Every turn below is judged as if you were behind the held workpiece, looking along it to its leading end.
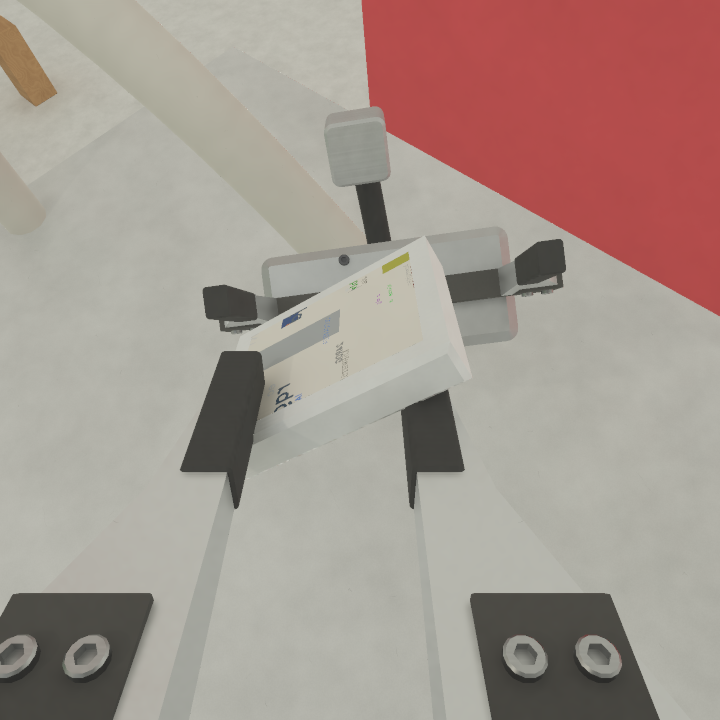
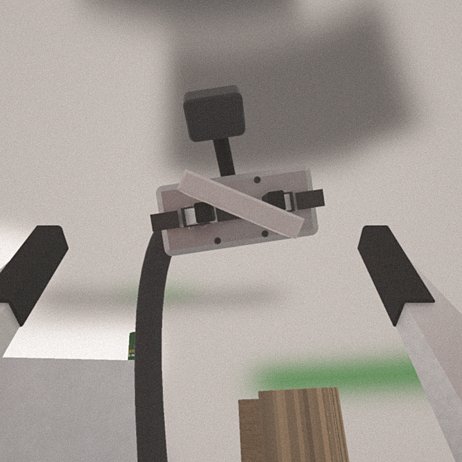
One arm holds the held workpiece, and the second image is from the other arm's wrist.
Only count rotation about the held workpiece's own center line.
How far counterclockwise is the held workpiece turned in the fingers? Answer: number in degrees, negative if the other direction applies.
+31
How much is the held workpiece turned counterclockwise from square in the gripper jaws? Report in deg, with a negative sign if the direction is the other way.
+31
